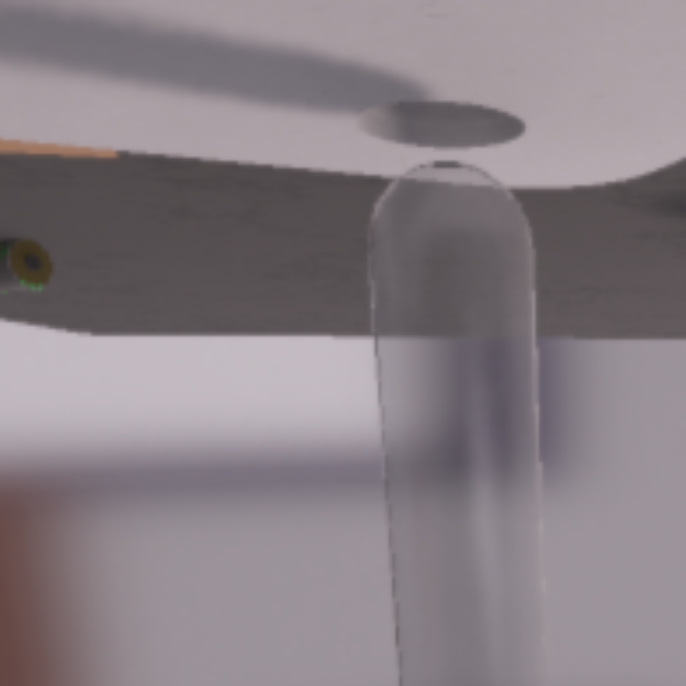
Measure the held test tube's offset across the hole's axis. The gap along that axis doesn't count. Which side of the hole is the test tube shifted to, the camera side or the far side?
The camera side, 4 mm.

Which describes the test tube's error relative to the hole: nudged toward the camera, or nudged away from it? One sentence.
It's nudged toward the camera.
